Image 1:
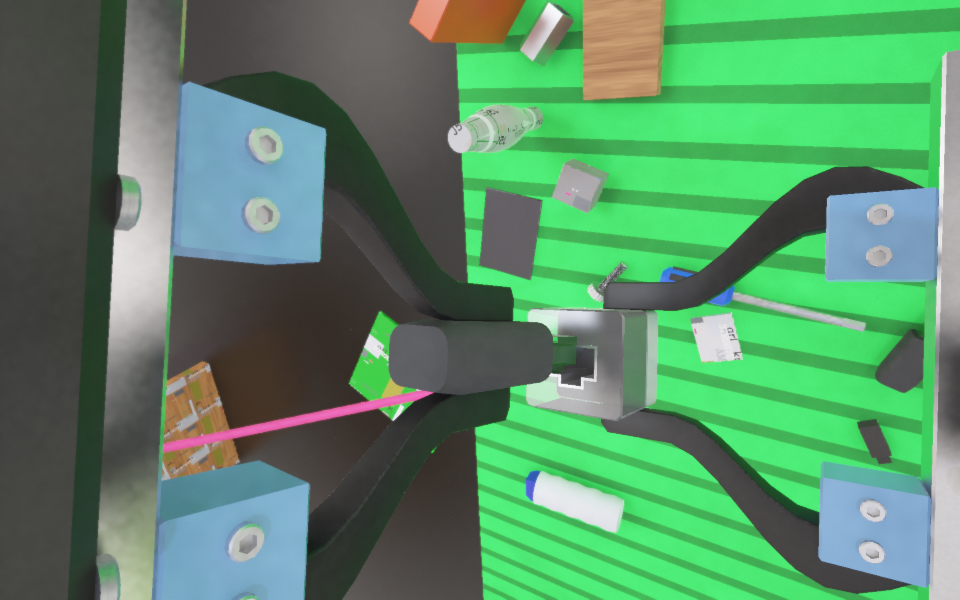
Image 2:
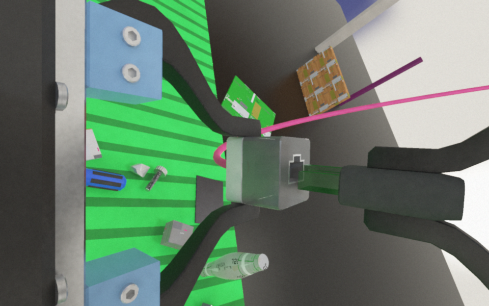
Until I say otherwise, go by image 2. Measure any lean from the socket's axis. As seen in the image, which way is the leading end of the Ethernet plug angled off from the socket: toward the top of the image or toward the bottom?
top
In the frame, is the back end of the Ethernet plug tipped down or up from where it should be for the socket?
down
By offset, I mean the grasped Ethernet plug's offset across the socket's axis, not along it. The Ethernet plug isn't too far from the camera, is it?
Yes, it is.
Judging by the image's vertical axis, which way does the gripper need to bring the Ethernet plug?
Up
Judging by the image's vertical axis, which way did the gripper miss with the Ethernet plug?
Down
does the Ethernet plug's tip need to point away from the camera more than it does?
yes
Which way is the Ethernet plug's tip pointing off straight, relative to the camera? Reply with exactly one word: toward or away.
toward
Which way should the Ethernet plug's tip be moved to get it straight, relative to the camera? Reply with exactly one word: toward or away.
away
